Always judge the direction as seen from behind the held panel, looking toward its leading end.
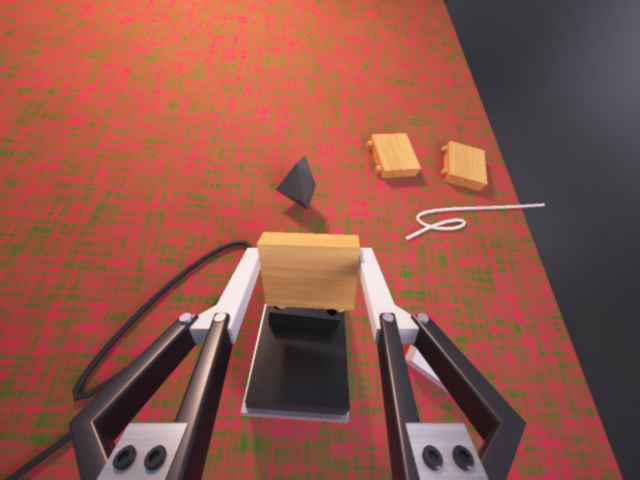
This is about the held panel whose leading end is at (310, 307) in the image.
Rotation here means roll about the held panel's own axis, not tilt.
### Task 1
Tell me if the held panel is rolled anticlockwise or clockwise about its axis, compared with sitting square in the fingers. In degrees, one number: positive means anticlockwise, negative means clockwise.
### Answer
-4
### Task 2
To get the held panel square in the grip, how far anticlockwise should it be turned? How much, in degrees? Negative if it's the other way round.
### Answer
4
